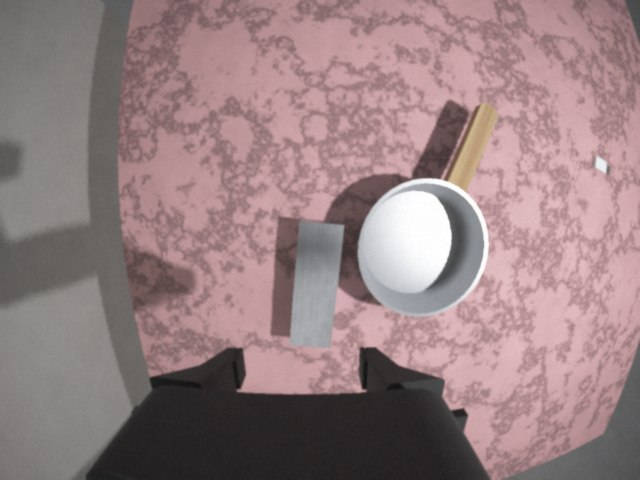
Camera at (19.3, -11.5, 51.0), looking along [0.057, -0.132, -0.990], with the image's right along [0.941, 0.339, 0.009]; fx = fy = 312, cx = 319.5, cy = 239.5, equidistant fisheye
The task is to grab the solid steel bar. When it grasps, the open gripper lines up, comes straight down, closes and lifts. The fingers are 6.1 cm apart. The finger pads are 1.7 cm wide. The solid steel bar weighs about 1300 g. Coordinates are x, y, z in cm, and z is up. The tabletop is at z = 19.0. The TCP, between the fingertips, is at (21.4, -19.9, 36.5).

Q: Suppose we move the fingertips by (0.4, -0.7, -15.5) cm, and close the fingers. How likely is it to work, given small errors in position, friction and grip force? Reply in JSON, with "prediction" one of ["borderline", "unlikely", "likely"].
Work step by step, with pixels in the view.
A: Open fingertips: (279, 290) and (340, 289)
Their height above the table: 2.0 cm
Way in: clear.
The fingers overlap it by 1.0 cm from their tips.
Width at the pads: 4.3 cm
Once gripped, the pads press on it about 5° from head-on.
Weight: about 1300 g
Center of mass: (315, 284), 0.5 cm horizontally from the middle of where it's gripped
The pads can hold that.
Answer: {"prediction": "likely"}
